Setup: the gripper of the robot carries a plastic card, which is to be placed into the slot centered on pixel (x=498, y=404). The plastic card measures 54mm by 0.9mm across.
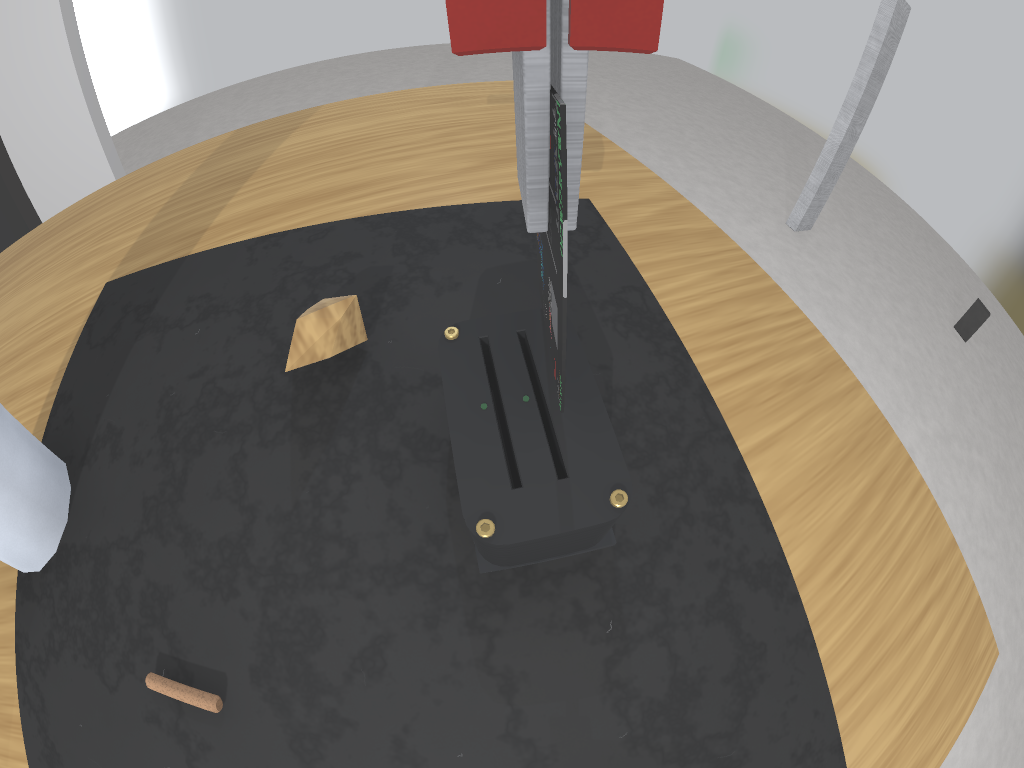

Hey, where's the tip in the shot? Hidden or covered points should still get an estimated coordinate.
(550, 344)

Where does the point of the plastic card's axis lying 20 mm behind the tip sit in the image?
(549, 299)

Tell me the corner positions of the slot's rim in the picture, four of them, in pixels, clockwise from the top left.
(479, 337), (487, 336), (522, 486), (512, 488)

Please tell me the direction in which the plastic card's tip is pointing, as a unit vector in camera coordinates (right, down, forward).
[0.08, 0.59, 0.81]

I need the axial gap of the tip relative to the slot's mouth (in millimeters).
4

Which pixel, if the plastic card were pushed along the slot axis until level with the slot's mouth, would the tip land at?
(549, 351)

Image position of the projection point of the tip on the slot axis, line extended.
(497, 396)

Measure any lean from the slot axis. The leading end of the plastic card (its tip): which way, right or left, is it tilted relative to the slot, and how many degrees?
Right, 4°

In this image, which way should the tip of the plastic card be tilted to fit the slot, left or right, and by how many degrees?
Left, 4 degrees

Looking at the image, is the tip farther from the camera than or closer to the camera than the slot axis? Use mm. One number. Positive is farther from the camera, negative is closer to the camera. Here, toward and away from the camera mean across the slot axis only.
+21

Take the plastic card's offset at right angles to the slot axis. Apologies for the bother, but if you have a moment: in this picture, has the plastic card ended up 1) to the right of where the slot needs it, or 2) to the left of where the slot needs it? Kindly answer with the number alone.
1

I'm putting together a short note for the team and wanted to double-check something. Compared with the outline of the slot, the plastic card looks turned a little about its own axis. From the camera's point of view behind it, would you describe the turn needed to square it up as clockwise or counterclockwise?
Counterclockwise

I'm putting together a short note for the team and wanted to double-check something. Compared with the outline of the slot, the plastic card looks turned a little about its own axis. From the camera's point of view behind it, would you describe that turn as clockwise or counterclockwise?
Clockwise

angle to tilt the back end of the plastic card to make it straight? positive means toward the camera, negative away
+2°

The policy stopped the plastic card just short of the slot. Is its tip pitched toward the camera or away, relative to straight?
Its tip is pitched toward the camera.

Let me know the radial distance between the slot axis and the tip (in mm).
26
